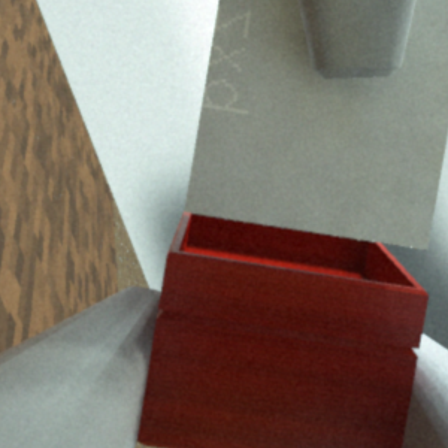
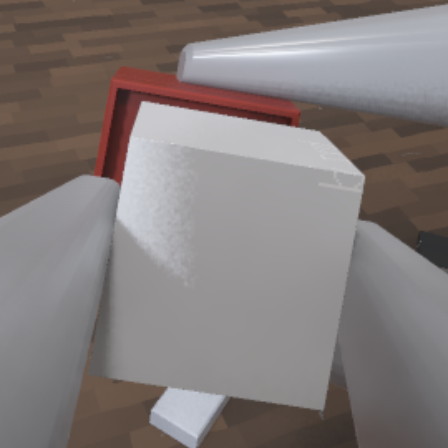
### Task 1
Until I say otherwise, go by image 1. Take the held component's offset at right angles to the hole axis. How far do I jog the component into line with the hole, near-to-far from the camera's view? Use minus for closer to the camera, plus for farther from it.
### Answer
+4 mm
